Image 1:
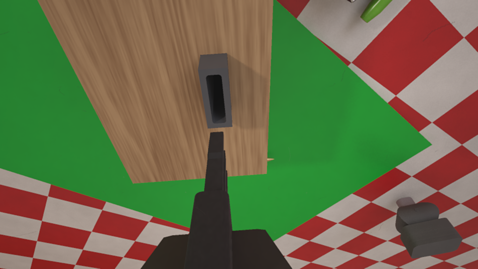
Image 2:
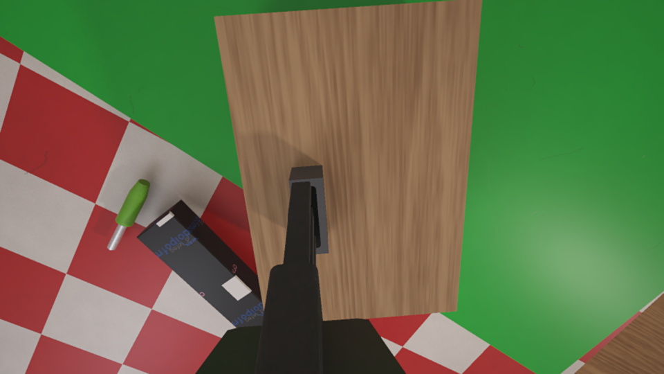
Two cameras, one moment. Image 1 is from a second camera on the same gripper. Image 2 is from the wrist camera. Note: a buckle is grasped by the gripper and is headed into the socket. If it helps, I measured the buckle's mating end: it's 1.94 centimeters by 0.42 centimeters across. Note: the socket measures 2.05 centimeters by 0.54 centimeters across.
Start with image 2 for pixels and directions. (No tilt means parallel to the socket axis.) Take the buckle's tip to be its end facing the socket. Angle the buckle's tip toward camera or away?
away
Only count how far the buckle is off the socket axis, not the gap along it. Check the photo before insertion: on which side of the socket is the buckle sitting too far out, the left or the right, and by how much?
The left, 1.5 mm
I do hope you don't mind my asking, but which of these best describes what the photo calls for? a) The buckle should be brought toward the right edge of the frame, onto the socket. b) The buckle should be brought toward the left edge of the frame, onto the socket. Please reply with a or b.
a
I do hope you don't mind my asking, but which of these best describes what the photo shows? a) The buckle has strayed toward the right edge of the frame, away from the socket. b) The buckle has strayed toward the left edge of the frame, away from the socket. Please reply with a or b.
b
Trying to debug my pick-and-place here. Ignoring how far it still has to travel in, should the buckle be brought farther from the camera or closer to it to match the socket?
Farther
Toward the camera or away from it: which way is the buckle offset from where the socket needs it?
Toward
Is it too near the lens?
Yes
